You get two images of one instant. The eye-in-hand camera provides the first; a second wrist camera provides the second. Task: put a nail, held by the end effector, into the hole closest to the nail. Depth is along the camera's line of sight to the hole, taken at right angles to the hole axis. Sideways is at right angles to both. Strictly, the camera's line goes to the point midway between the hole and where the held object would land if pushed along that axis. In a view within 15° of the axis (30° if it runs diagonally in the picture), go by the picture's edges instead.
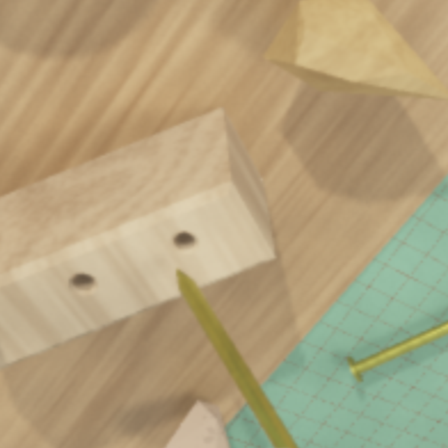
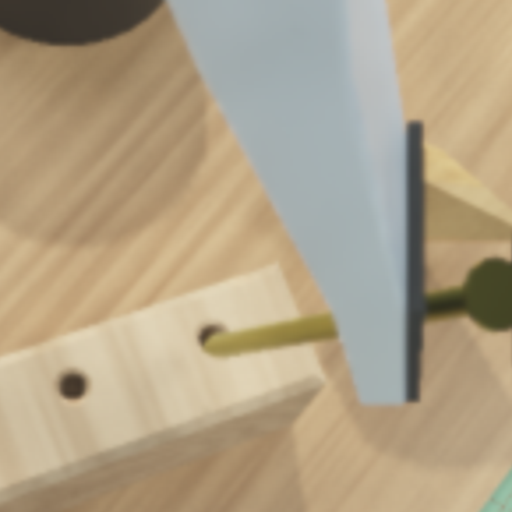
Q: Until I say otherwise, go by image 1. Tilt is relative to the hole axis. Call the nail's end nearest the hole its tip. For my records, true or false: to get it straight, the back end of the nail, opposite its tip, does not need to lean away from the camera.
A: True
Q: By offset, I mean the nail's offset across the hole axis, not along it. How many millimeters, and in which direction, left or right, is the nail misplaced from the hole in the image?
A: 1.8 mm, left
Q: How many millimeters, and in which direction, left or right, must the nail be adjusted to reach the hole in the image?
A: 1.8 mm, right
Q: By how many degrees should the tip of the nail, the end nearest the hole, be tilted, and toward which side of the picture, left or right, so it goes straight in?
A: 20° to the right
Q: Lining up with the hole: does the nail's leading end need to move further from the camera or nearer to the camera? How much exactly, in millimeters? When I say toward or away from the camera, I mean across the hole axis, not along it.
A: 3.6 mm nearer
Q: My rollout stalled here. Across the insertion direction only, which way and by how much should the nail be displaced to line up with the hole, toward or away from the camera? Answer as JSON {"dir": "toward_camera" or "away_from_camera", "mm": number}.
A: {"dir": "toward_camera", "mm": 3.6}
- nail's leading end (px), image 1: (176, 269)
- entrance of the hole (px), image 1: (184, 243)
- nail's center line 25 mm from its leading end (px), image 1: (222, 343)
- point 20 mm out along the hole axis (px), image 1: (186, 295)
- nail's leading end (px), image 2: (202, 349)
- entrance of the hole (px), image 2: (212, 337)
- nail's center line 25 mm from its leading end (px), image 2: (274, 336)
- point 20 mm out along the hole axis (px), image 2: (226, 304)
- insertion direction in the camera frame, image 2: [-0.22, 0.14, 0.96]
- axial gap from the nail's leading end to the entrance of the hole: 4.9 mm
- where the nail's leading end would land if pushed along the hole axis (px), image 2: (199, 356)
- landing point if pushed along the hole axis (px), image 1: (176, 256)
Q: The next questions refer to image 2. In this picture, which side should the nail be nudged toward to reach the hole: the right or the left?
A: It should be nudged toward the right.
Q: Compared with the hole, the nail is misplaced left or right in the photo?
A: Left
